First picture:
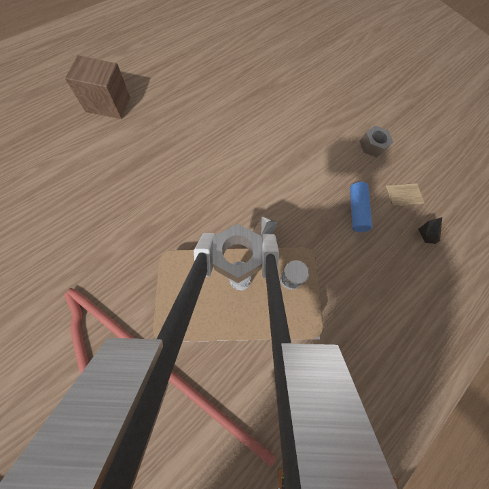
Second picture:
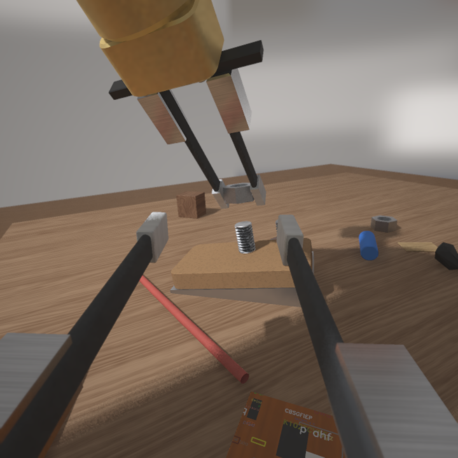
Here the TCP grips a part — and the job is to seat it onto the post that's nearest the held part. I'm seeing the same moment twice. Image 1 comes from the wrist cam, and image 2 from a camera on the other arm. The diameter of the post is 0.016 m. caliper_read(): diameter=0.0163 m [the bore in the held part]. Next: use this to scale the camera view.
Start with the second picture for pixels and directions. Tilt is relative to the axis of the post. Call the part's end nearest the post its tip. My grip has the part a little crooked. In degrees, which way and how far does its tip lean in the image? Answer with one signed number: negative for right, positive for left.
3°

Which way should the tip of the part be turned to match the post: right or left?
Right

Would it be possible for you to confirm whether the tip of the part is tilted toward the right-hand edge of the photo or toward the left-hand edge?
It is tilted toward the left-hand edge.

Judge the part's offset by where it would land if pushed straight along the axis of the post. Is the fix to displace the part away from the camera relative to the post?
No

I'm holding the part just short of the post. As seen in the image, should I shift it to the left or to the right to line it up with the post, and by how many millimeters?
To the left, 1.2 mm

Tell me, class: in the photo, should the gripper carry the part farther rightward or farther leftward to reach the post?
It should carry it farther leftward.
